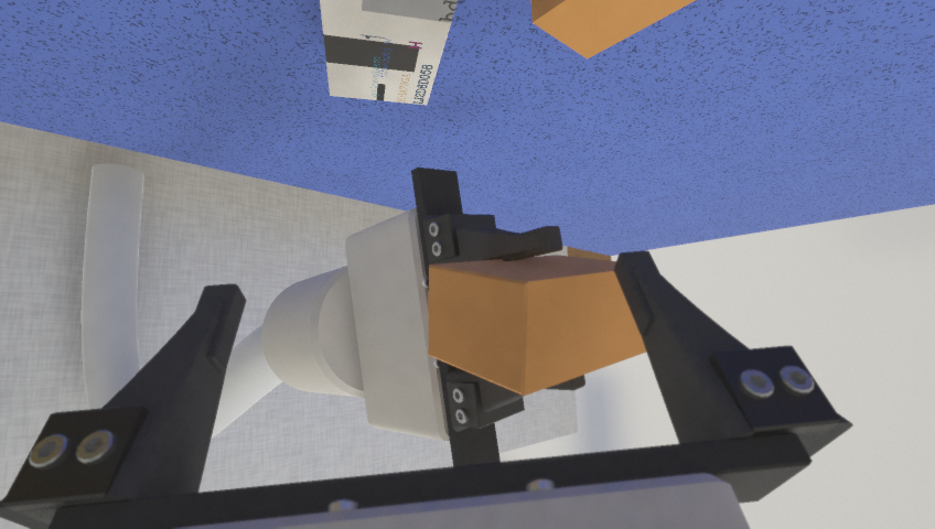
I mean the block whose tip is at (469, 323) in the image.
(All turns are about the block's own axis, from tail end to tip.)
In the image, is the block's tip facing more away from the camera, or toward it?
toward

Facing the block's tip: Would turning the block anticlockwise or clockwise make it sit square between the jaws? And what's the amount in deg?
14.8° anticlockwise

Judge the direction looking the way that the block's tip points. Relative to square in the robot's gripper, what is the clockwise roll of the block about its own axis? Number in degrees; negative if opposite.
-14.8

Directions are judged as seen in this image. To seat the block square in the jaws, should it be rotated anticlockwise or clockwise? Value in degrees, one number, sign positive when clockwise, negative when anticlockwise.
-14.8
